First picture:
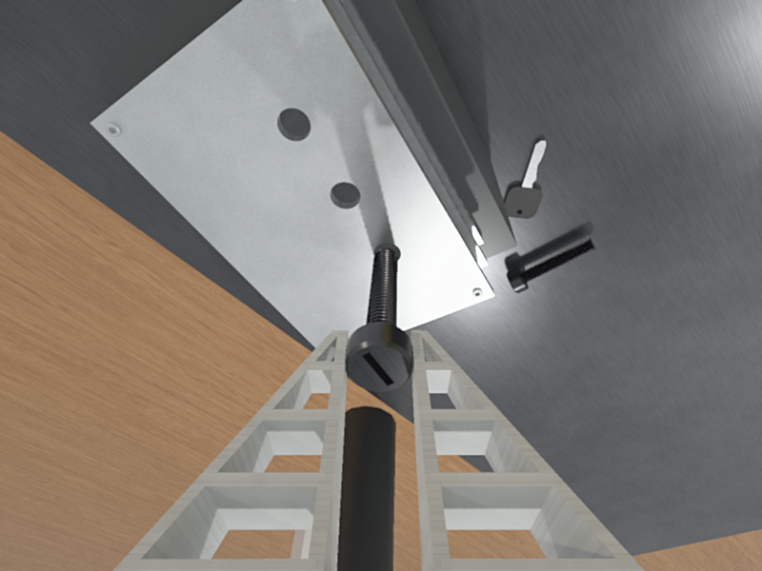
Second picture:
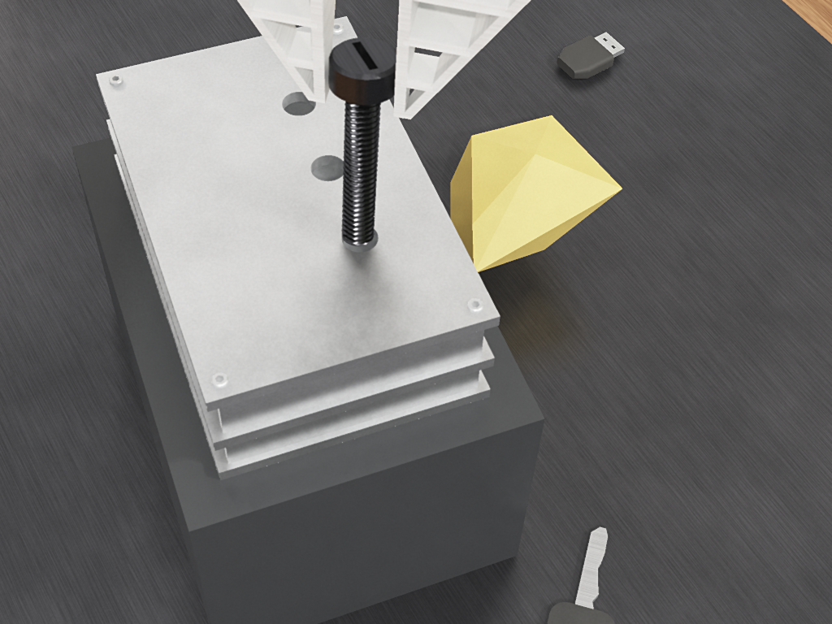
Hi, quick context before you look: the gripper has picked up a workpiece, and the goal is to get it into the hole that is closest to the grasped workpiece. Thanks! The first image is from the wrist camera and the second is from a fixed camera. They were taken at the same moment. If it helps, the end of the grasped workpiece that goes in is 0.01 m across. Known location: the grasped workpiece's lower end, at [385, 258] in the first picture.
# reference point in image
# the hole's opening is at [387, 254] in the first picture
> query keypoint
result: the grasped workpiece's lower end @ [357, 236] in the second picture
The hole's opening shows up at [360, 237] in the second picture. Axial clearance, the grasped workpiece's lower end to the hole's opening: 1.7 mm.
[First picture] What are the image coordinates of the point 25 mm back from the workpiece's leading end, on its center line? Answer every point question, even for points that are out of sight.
[383, 292]

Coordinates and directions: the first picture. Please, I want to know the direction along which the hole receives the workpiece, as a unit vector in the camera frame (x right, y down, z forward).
[0.05, -0.65, 0.76]

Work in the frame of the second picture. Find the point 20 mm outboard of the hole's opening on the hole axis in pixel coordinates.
[359, 193]

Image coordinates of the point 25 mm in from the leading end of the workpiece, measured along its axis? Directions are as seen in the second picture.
[360, 170]

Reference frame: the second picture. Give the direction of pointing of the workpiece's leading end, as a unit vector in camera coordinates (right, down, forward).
[-0.06, 0.71, 0.71]

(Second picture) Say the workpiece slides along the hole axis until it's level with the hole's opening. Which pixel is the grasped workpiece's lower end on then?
[357, 239]

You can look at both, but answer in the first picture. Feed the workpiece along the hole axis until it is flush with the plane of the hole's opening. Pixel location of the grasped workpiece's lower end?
[386, 255]

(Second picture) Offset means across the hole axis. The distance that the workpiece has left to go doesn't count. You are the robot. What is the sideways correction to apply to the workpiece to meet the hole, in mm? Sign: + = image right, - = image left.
+1 mm

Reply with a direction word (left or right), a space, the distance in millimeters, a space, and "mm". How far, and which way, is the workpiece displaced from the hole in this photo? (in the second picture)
left 1 mm

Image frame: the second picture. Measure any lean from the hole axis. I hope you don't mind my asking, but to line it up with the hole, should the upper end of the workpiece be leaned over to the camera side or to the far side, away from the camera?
Camera side

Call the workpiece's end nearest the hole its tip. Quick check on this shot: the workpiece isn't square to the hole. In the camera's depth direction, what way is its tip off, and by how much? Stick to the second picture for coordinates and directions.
Toward the camera, 8°

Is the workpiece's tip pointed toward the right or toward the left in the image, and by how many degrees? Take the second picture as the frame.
Toward the left, 2°

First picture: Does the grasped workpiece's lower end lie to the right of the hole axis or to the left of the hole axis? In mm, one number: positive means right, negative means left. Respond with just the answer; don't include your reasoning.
-1
